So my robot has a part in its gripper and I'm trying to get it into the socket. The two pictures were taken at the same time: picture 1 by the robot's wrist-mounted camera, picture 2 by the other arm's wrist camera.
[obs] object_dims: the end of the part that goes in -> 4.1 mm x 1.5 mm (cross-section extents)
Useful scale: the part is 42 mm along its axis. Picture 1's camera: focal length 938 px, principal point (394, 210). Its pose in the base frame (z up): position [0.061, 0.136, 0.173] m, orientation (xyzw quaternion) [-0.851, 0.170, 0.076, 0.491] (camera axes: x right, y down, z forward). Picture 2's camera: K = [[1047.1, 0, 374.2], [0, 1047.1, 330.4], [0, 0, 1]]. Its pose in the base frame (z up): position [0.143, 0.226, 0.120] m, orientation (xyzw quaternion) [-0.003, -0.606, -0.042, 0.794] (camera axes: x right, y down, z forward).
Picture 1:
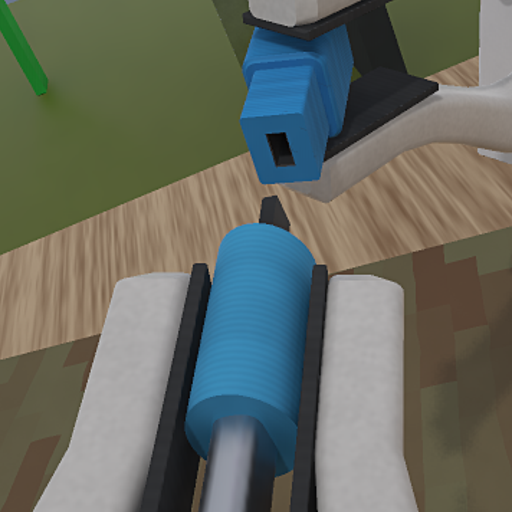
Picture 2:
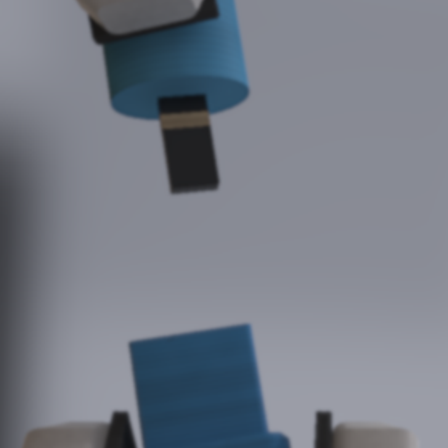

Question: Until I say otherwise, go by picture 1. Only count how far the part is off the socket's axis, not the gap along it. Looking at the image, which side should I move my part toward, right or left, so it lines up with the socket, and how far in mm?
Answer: Left, 1.1 mm
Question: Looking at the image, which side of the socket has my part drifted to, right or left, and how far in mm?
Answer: Right, 1.1 mm
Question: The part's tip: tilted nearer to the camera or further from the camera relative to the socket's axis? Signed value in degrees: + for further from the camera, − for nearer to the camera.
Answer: 1.7
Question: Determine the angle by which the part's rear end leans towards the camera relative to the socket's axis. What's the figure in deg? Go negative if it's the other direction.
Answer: 1.7
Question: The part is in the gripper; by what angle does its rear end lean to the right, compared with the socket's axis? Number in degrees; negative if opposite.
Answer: 3.6
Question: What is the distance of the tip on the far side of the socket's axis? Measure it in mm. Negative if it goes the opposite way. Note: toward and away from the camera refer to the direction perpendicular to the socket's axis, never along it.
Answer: -2.9
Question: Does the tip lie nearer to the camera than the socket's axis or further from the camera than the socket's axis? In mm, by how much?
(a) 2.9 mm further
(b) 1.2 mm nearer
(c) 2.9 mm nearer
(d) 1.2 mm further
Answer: c
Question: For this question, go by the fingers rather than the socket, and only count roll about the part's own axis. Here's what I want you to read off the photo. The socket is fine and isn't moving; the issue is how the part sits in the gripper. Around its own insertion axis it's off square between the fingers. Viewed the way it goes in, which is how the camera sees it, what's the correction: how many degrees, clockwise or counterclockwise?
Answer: 15.3 degrees clockwise
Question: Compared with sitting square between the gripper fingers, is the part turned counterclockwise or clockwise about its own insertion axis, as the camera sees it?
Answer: Counterclockwise
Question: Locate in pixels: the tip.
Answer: (276, 210)
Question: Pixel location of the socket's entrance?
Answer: (280, 150)
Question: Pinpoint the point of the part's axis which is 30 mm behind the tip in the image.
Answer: (241, 469)
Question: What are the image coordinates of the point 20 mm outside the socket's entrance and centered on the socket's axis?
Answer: (248, 280)
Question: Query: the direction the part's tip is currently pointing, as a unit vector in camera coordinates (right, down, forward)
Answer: [0.00, -0.67, 0.74]
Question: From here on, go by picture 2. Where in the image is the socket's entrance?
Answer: (192, 342)
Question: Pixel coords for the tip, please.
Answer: (195, 189)
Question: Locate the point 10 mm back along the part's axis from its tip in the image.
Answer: (178, 79)
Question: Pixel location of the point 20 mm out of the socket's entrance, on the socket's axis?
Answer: (158, 123)
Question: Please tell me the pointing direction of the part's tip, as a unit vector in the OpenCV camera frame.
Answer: [0.18, 0.97, -0.16]
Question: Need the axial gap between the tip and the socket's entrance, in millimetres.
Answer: 12.6 mm
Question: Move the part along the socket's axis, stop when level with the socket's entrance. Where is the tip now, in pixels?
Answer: (218, 332)
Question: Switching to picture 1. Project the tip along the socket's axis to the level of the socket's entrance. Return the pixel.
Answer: (294, 133)
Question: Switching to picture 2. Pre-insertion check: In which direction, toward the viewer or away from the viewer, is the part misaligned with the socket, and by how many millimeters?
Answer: Toward the viewer, 2.2 mm
